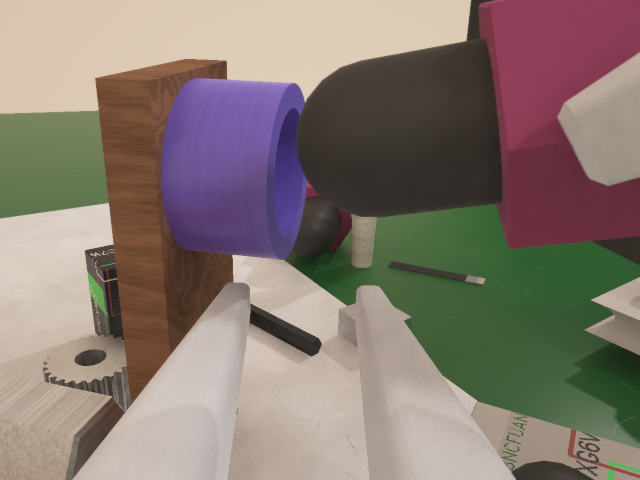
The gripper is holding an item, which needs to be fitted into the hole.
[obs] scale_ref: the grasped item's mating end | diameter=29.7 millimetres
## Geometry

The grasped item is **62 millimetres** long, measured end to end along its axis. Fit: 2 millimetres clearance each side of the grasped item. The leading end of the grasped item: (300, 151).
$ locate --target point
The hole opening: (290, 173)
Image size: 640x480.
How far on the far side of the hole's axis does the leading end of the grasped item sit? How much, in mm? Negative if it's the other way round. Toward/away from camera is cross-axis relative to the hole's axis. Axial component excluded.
-39.4
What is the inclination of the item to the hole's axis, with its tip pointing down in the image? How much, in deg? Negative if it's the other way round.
12
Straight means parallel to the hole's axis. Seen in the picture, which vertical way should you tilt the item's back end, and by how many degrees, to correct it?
Down, 12°
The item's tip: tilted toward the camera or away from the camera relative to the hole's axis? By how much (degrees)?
Away, 3°
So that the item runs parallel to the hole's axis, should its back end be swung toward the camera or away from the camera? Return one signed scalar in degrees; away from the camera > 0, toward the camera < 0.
3
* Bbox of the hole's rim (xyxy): [273, 108, 304, 236]
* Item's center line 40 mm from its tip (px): (512, 119)
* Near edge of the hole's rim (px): (274, 173)
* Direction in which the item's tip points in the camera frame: [-0.96, 0.11, 0.24]
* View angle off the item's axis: 76°
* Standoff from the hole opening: 10.9 mm
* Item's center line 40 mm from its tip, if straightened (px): (511, 166)
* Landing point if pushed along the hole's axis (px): (247, 147)
